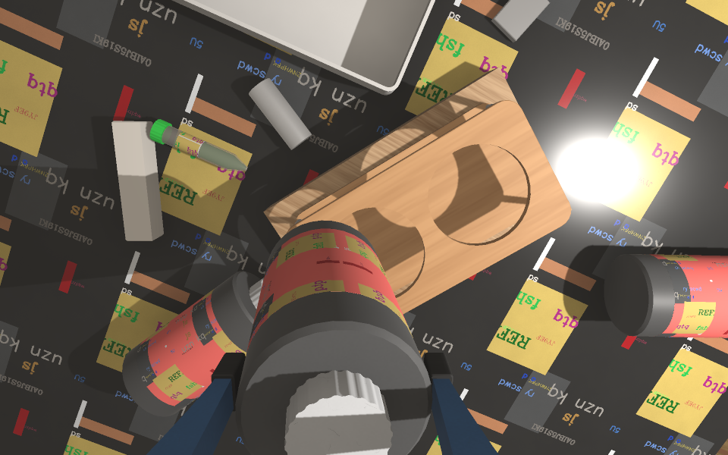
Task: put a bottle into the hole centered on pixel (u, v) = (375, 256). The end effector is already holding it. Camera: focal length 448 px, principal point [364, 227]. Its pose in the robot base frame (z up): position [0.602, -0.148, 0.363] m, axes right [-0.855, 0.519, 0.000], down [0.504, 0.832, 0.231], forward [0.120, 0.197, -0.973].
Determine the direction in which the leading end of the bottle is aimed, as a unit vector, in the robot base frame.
[0.07, -0.11, -0.99]

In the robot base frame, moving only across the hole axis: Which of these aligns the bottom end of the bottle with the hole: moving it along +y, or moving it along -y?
+y

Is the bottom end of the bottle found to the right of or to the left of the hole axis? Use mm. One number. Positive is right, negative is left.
-30

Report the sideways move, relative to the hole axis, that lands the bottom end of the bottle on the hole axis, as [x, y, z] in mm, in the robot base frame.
[-24.3, 18.3, 0.0]

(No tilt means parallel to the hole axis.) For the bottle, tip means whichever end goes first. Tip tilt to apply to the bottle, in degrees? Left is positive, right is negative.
-7.3°

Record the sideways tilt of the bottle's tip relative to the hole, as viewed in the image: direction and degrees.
Left, 7.3°

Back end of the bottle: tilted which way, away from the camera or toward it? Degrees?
Away from the camera, 2.8°

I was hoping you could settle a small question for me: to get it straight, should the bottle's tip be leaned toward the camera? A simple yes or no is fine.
No

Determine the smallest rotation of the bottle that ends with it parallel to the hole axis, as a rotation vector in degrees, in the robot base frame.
[7, 4, 0]

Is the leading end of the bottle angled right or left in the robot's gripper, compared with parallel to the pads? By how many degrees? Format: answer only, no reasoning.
7.0° left

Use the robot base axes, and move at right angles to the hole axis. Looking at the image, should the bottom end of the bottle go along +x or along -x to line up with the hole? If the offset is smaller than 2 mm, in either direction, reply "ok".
-x
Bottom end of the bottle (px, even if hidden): [323, 273]
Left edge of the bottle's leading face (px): [270, 271]
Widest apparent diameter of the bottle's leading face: 106 px
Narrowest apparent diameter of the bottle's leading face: 97 px
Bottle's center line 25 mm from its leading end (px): [325, 292]
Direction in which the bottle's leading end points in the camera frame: [-0.12, -0.29, 0.95]
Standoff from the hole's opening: 44 mm
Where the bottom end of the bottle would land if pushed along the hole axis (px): [329, 251]
